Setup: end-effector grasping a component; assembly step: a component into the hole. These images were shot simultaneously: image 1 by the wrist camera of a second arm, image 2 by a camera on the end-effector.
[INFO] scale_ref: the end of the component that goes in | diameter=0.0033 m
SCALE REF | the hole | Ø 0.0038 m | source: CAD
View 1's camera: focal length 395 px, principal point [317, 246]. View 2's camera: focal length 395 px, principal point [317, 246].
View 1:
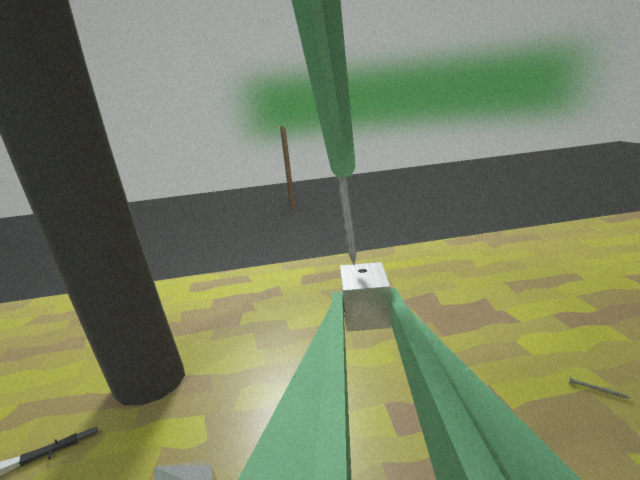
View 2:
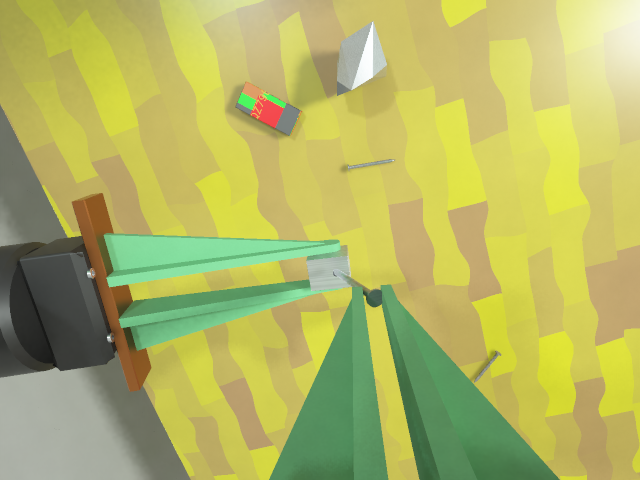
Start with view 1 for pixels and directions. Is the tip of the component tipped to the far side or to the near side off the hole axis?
near side
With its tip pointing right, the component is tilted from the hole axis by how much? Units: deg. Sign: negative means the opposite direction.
4
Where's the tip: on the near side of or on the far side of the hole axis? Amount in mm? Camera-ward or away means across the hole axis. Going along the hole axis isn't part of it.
near side, 1.2 mm
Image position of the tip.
[354, 265]
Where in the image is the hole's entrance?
[362, 270]
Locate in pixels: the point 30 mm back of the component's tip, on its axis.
[343, 187]
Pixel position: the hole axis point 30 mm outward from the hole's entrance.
[358, 195]
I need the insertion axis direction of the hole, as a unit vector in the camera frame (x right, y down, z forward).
[0.09, 0.92, 0.38]
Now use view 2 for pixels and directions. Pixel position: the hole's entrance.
[336, 273]
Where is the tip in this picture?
[333, 269]
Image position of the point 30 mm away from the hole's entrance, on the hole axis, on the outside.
[334, 300]
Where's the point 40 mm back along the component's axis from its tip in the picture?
[370, 295]
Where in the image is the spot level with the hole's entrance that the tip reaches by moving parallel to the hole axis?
[333, 267]
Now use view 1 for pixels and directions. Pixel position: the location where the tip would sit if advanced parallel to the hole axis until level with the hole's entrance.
[354, 272]
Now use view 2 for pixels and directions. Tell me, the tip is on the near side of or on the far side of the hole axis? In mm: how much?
near side, 2.9 mm
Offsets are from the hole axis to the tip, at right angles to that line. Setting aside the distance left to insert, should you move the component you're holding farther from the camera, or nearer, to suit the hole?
Farther
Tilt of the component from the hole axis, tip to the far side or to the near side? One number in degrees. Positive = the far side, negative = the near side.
8
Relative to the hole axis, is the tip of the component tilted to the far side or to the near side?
far side
